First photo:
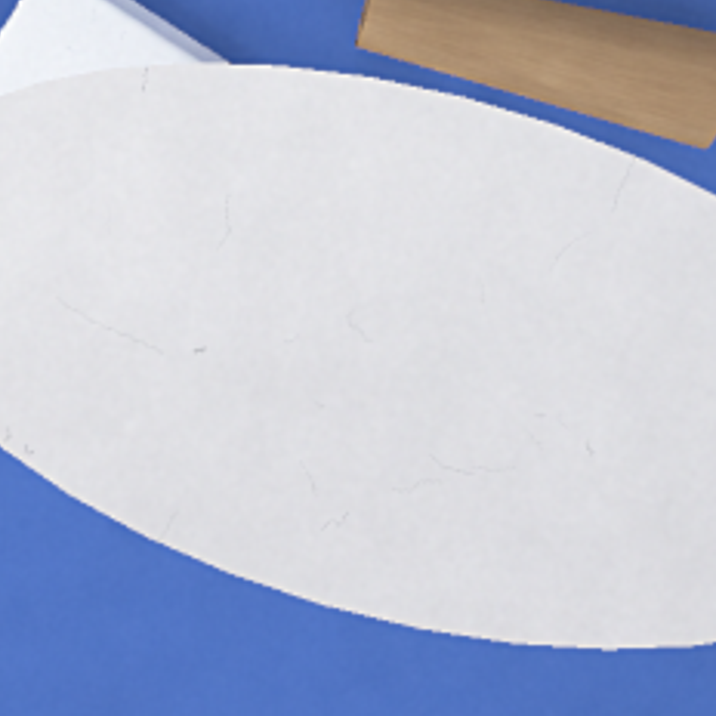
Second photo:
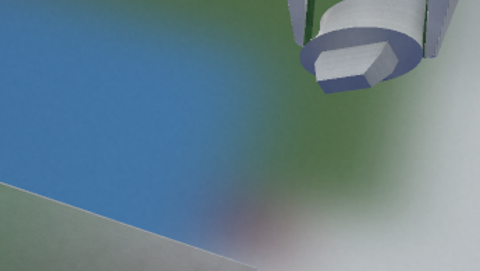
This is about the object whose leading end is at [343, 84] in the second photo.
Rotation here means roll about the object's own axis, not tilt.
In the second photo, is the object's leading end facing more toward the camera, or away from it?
toward
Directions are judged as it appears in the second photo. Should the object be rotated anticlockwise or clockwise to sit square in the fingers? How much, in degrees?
clockwise, 16°
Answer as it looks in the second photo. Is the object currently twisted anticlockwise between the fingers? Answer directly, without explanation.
yes
